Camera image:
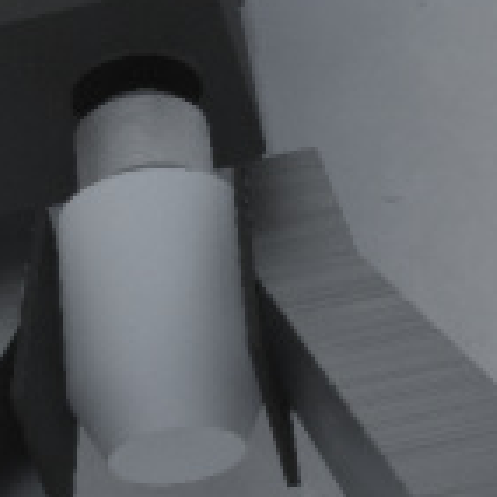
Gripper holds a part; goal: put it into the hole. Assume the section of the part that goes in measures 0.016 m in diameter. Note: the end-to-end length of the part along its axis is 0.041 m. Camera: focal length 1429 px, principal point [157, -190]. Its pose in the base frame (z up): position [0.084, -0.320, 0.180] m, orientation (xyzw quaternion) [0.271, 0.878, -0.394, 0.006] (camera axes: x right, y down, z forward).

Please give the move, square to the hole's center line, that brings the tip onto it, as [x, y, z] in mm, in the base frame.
[0.0, 0.0, 0.0]
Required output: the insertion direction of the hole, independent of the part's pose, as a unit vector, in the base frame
[-0.38, -0.92, 0.00]
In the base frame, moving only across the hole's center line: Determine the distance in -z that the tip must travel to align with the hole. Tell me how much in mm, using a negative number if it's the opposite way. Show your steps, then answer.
Move right ≈ 0.0 mm, along [-0.91, 0.38, -0.17]
Move away from the camera ≈ 0.0 mm, along [0.15, -0.06, -0.99]
z: 0.0 × -0.17 + 0.0 × -0.99 = 0.0 mm
=> 0.0
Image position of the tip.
[139, 116]
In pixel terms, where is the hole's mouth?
[137, 94]
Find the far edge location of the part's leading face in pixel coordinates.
[142, 142]
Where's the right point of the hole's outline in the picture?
[202, 86]
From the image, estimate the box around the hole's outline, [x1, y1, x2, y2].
[71, 53, 202, 132]
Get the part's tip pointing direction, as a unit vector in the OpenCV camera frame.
[-0.10, -0.69, 0.72]
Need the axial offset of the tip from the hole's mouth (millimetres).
3.2
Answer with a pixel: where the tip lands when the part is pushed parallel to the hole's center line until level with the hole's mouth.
[137, 94]
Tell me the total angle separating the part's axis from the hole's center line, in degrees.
0
